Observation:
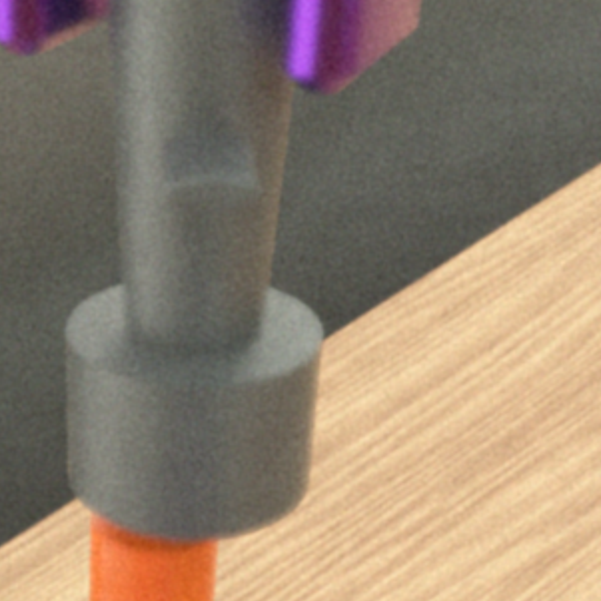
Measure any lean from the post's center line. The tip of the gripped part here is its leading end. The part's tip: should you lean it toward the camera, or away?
toward

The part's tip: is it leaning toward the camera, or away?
away

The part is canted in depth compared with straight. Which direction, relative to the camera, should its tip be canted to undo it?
Toward the camera

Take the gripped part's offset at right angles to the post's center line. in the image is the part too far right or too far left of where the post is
too far right

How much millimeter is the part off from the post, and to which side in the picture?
1.7 mm to the right

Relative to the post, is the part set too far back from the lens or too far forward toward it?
Too far forward toward the lens, 0.7 mm.
